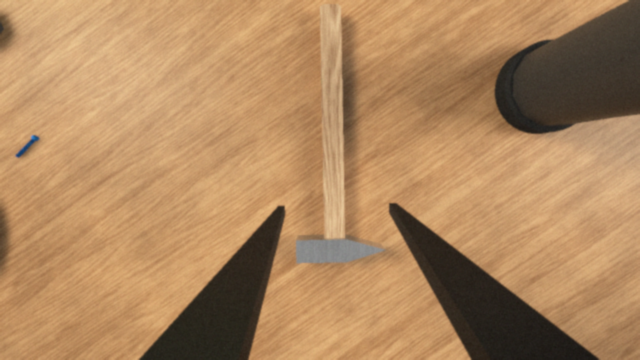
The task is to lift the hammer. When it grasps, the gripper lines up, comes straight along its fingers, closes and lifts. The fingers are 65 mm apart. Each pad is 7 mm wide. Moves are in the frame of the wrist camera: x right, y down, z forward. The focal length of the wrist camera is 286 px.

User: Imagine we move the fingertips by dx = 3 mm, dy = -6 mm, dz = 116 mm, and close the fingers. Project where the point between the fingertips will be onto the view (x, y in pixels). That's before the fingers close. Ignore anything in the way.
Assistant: (333, 191)

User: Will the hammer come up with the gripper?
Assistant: Yes.
